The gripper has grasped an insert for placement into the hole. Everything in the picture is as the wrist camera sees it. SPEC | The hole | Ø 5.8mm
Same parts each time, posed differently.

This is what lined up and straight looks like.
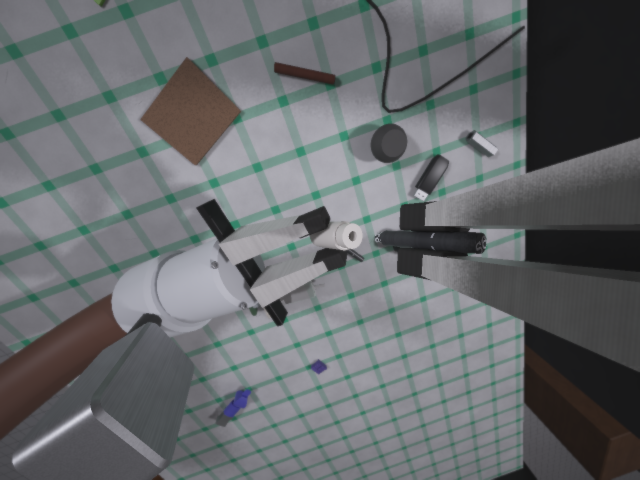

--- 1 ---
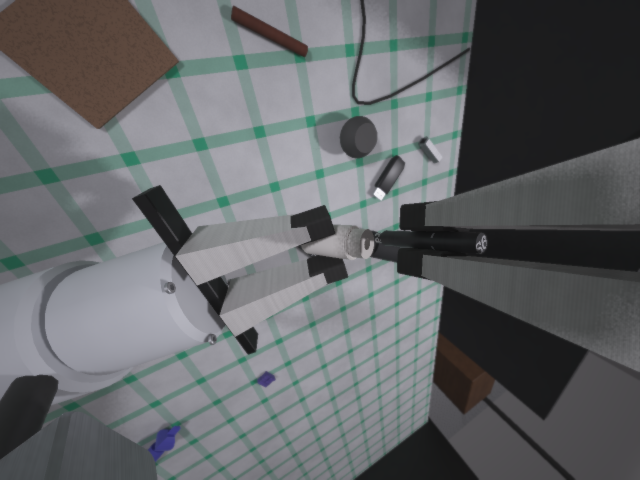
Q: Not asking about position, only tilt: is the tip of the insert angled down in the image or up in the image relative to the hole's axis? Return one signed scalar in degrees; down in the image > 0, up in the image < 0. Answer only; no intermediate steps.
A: +1
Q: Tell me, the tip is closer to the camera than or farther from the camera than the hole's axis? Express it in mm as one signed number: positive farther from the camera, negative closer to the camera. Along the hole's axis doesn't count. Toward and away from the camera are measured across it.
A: +6.9

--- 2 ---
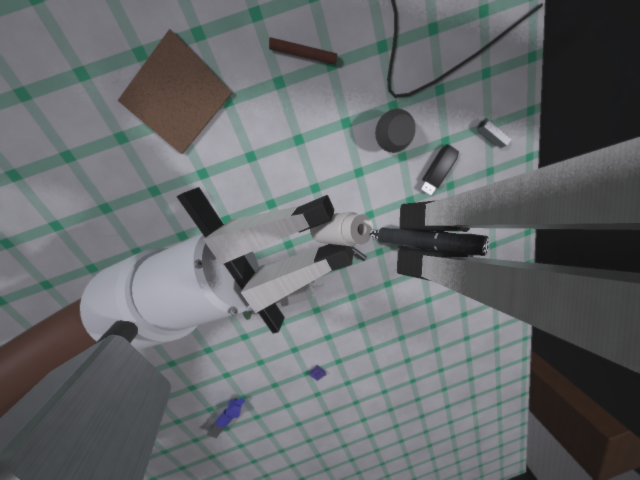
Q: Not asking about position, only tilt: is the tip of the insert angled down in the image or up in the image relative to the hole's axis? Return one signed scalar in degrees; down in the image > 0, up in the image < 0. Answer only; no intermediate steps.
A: -3
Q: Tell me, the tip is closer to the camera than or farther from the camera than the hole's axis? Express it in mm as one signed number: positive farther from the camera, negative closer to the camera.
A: +5.5

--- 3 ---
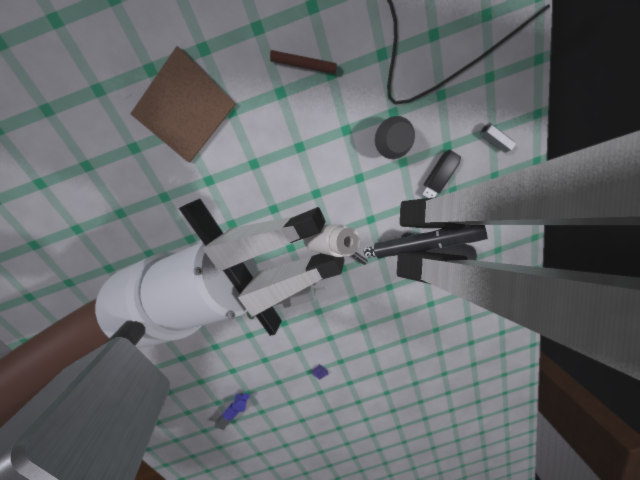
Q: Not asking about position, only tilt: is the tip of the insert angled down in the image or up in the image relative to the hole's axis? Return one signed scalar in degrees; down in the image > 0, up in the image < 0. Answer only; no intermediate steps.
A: +19
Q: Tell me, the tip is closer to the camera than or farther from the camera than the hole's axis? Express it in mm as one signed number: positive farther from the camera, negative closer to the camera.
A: +2.7

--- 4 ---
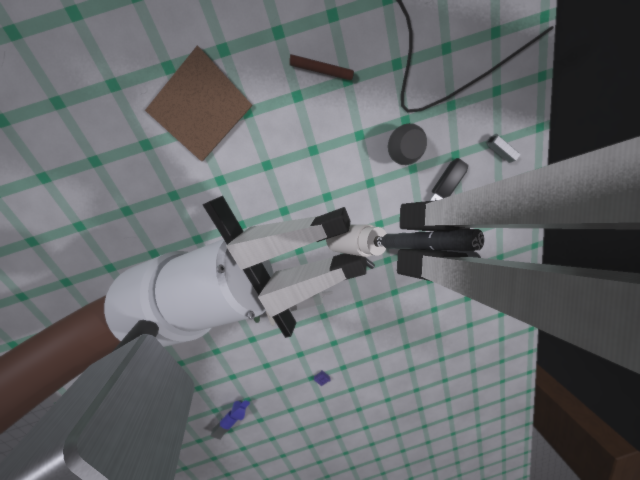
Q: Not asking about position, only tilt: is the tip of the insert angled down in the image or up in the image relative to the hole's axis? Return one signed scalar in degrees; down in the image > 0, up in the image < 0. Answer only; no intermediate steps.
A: +3
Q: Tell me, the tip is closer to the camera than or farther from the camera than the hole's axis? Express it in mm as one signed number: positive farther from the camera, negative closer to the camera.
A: 0.0

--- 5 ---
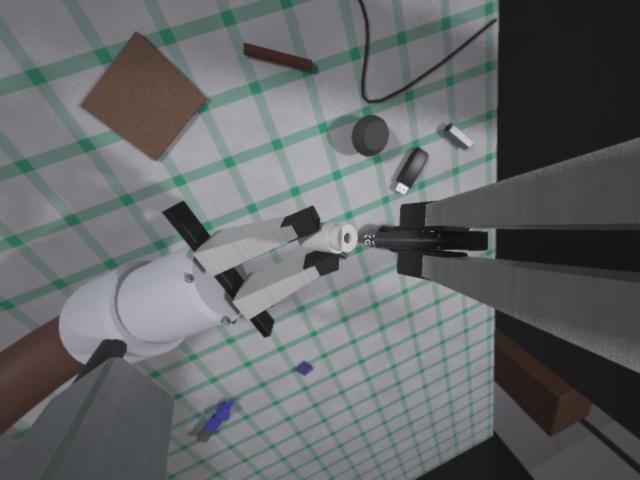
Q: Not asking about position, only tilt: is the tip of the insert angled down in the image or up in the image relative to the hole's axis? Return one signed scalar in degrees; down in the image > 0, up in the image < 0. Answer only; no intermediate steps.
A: +2
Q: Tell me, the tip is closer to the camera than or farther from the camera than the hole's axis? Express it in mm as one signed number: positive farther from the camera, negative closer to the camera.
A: -1.6

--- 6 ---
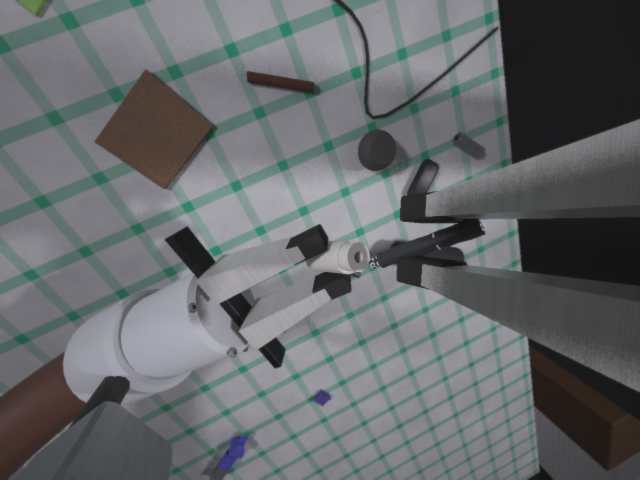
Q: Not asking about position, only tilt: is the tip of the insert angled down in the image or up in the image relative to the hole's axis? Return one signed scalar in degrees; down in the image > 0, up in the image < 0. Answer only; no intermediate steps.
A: +19
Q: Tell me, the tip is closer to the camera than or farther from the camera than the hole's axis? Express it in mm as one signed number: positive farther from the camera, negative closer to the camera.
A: +4.9

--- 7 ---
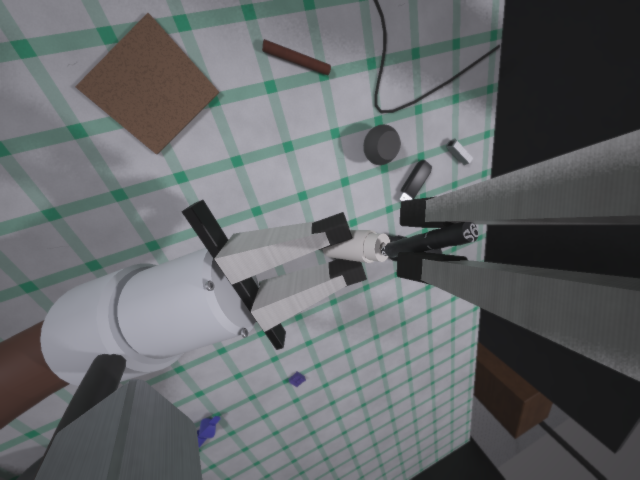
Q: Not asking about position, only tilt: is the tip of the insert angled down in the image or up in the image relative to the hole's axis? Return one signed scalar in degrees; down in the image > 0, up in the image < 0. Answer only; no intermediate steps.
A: +11
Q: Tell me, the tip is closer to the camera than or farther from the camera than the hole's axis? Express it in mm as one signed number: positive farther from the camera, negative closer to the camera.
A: +0.3
